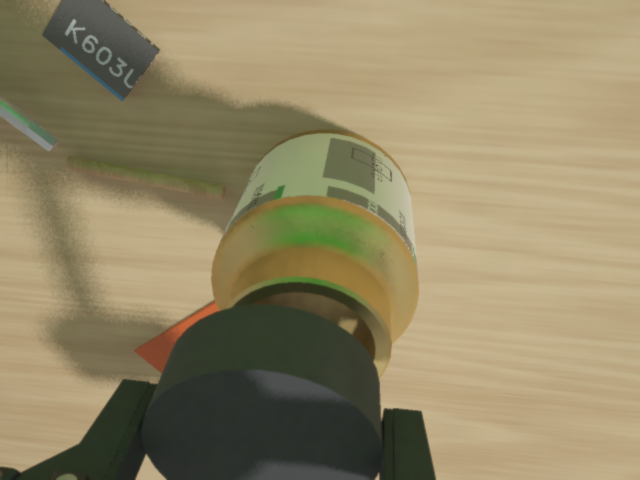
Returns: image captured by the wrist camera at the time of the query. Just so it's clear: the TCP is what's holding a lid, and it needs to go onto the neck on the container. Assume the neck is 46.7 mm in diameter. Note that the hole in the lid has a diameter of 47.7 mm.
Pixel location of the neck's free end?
[303, 348]

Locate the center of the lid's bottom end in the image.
[273, 384]

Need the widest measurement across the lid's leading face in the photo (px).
212

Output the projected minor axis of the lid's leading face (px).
142

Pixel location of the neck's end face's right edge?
[385, 364]

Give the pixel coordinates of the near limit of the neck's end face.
[317, 284]

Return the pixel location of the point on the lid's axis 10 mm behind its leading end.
[267, 418]

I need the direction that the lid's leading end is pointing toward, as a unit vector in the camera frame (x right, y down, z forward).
[0.06, -0.55, 0.83]

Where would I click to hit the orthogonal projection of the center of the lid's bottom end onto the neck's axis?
[296, 387]

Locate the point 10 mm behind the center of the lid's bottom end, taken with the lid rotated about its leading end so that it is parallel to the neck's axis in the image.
[266, 417]

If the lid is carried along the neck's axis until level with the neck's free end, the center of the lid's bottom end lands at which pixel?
[282, 345]

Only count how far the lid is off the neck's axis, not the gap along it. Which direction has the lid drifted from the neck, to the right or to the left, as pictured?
It has drifted to the left.

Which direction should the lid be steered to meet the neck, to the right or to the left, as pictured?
It should be steered to the right.

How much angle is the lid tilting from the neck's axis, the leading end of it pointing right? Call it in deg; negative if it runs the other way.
-2

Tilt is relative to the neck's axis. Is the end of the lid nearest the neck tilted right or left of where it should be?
left
